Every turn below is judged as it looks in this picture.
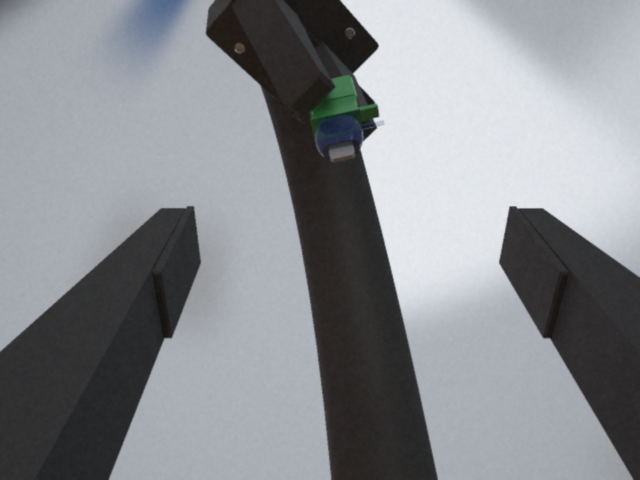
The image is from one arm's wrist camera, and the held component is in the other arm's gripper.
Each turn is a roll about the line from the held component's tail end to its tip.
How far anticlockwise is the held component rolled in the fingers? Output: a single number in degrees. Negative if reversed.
-32
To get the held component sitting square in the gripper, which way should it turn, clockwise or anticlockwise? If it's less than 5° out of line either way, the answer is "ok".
Anticlockwise
